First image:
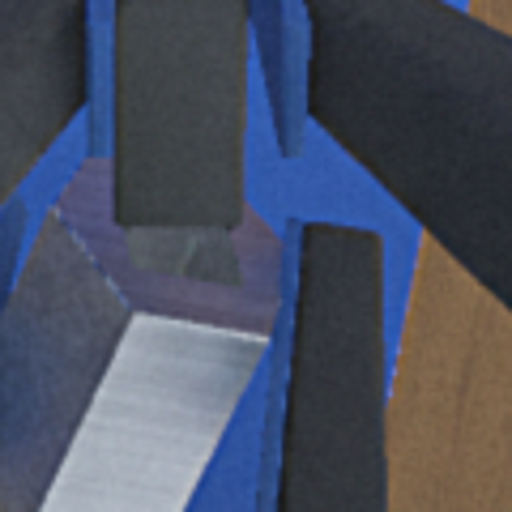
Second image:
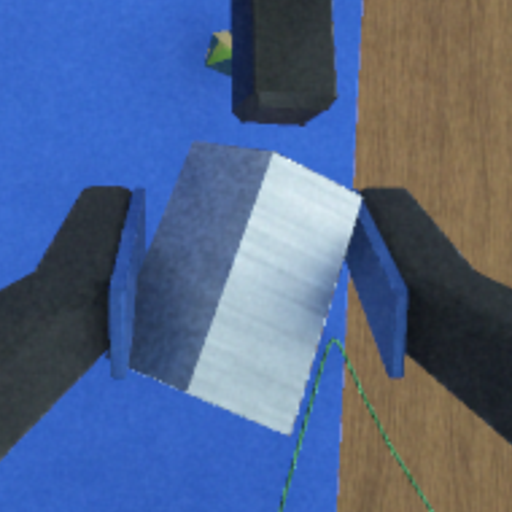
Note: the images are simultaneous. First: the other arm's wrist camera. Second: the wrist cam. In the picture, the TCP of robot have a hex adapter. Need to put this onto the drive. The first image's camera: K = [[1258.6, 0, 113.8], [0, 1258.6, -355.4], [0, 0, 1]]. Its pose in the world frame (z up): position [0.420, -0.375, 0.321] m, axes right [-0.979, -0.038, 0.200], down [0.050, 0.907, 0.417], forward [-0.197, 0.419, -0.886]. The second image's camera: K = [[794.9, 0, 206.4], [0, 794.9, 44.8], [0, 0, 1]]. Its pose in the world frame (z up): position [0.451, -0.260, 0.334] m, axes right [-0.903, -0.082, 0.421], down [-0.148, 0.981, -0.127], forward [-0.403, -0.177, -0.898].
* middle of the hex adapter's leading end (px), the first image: (177, 230)
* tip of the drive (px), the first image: (175, 197)
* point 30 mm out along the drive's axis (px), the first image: (171, 438)
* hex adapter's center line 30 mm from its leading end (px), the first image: (78, 438)
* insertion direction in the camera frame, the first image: [0.00, -0.97, -0.25]
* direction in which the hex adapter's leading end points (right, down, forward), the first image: [0.36, -0.90, -0.24]
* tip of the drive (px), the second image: (283, 116)
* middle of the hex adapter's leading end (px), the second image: (276, 182)
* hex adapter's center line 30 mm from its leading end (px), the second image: (205, 384)
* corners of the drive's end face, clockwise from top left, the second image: (239, 123), (259, 105), (330, 109), (304, 127)
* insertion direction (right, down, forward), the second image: [0.00, -0.94, 0.34]
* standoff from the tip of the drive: 9 mm
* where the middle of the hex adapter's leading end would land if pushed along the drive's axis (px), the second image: (275, 126)
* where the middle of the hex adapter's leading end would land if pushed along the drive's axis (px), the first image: (178, 161)
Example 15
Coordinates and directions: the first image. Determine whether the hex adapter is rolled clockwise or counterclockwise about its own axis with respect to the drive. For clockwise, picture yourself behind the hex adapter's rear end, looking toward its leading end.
clockwise
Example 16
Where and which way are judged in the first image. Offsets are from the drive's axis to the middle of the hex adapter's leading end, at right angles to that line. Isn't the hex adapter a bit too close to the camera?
No
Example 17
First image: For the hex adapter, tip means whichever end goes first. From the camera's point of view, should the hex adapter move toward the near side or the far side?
Toward the near side.
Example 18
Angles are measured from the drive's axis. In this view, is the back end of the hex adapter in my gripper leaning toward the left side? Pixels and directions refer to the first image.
Yes
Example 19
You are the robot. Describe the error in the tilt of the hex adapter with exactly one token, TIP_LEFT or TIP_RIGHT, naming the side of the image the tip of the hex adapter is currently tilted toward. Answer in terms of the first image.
TIP_RIGHT
